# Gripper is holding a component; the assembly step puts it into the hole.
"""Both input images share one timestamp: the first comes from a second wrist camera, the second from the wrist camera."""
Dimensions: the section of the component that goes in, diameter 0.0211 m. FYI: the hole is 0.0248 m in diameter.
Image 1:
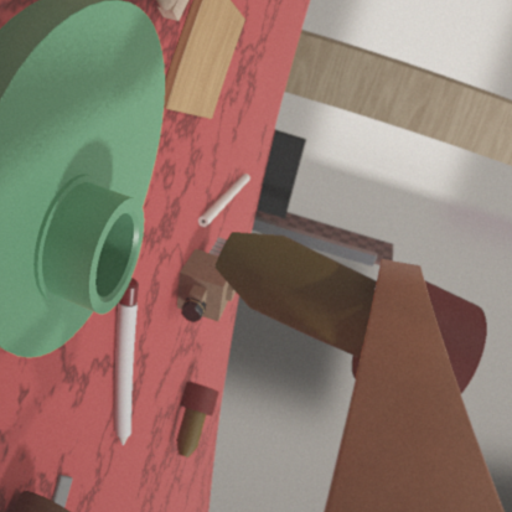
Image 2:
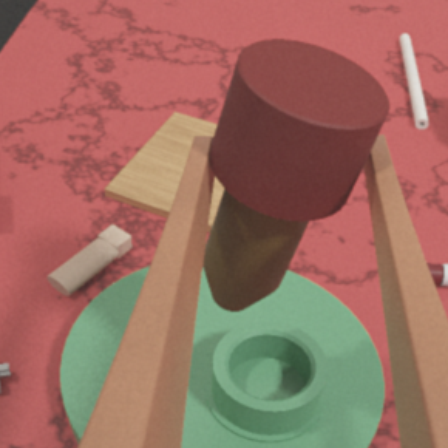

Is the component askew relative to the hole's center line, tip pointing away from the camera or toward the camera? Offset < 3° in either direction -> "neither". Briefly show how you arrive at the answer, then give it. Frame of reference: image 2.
If it were straight, the component would be seen about 40° from end-on
It's seen about 41° from end-on
Its tail end leans 41 - 40 = 1° away from the camera, so its tip points toward the camera
=> neither
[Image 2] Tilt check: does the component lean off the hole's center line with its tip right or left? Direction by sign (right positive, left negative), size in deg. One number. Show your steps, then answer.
Tip at [230, 296]
50 mm back along its center line: [286, 155]
If it were straight, that would be at [243, 147]
The difference has a component of 42.9 px right
At about 4.6 px/mm, that's 42.9 / 4.6 = 9.3 mm
Its tail end leans asin(9.3 / 50) = 11° that way, so its tip points left
=> -11
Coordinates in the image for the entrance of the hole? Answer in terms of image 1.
[118, 256]
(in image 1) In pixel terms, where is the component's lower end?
[223, 249]
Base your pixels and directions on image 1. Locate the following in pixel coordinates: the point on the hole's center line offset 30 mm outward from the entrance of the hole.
[214, 290]
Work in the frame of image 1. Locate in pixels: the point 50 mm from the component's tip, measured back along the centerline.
[392, 330]
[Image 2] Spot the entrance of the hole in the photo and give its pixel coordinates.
[270, 364]
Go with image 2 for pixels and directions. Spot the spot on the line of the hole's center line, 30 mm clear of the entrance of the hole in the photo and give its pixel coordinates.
[280, 302]
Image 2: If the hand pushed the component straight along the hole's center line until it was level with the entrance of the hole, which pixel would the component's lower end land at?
[226, 359]
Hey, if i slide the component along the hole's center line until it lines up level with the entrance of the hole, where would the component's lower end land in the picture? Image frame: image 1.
[122, 214]
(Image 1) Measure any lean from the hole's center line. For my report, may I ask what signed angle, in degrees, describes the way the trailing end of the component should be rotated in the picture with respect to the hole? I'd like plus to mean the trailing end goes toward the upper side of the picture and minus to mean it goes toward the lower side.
+9°
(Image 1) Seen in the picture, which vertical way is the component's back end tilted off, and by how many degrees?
Down, 9°
